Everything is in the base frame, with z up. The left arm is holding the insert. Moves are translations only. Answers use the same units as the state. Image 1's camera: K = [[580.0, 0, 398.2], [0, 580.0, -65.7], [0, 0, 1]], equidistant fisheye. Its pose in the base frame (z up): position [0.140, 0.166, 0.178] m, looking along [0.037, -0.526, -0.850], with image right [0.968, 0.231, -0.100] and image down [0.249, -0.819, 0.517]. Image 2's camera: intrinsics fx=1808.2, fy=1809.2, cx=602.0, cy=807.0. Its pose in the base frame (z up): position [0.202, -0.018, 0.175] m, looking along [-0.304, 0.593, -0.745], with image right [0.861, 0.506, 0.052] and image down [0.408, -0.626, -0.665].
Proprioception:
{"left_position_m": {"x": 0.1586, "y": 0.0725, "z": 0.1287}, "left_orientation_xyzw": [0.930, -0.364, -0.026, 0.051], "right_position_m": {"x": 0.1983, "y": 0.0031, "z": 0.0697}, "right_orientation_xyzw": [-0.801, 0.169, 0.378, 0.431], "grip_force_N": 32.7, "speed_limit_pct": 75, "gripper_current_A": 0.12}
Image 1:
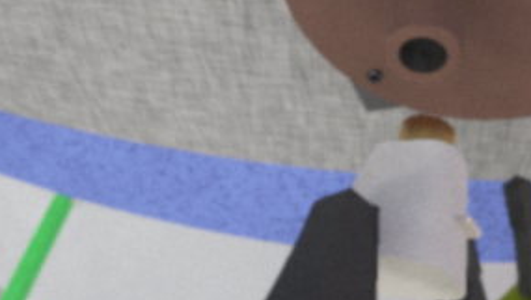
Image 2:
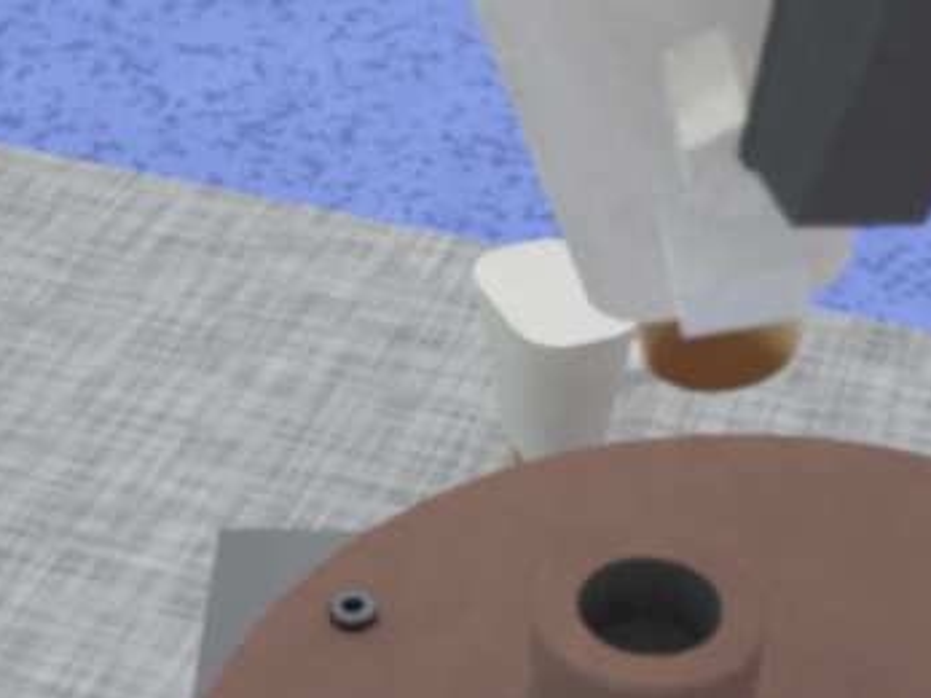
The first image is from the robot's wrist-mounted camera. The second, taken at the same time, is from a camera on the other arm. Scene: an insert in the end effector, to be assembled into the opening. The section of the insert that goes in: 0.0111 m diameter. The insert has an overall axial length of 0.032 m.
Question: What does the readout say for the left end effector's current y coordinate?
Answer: 0.0725 m
